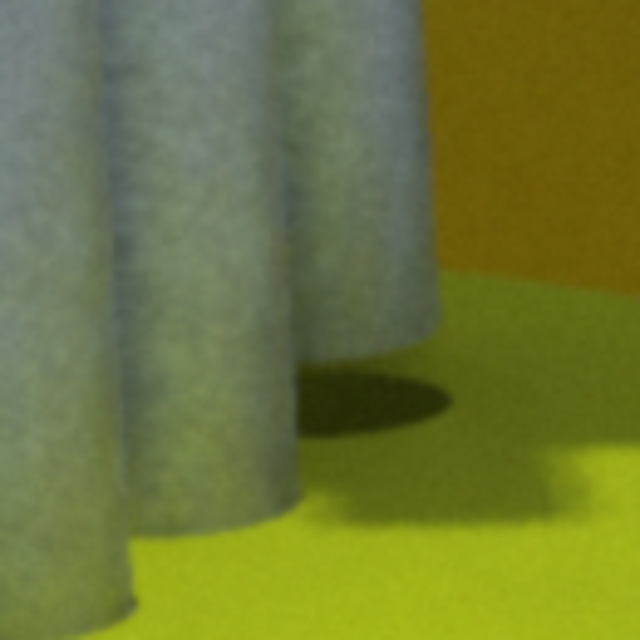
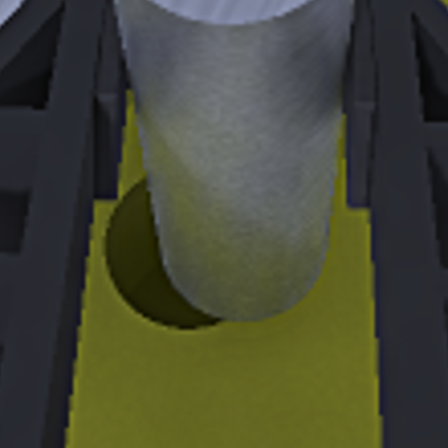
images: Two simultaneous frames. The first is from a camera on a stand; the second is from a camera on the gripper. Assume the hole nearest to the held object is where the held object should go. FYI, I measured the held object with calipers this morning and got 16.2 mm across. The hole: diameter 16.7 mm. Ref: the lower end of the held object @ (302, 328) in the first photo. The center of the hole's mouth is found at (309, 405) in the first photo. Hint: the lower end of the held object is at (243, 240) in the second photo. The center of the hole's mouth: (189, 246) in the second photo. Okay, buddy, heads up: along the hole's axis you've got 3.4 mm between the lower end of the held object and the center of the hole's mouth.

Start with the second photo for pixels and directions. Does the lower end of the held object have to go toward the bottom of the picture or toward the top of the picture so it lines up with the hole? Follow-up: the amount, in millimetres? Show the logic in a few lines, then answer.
Tip at (243, 240), hole at (189, 246)
Gap along the axis ≈ 3.4 mm
Pushed straight in, it lands at (243, 248)
Its miss has a component of 2.1 px toward the bottom of the picture
Scale that way ≈ 9.89 px/mm
Offset = 2.1 / 9.89 = 0.2 mm
Answer: Up, 0.2 mm
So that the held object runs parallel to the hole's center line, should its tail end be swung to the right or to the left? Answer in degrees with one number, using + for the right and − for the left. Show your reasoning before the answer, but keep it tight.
Tip at (243, 240)
50 mm back along its center line: (237, 64)
If it were straight, that would be at (253, 74)
The difference has a component of 16.0 px to the left
At about 13.46 px/mm, that's 16.0 / 13.46 = 1.2 mm
Its tail end leans asin(1.2 / 50) = 1° that way, so its tip points to the right
Answer: 1
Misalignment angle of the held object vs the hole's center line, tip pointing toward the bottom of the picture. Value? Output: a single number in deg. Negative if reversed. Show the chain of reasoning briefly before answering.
Tip at (243, 240)
50 mm back along its center line: (237, 64)
If it were straight, that would be at (253, 74)
The difference has a component of 10.1 px toward the top of the picture
At about 12.75 px/mm, that's 10.1 / 12.75 = 0.8 mm
Its tail end leans asin(0.8 / 50) = 1° that way, so its tip points toward the bottom of the picture
Answer: 1
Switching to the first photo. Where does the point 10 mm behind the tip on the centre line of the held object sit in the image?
(291, 161)
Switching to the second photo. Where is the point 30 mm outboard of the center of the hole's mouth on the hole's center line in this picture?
(185, 160)
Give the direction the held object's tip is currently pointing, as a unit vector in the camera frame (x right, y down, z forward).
[0.01, 0.31, 0.95]
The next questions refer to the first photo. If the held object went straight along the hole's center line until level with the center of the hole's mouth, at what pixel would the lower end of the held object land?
(305, 384)
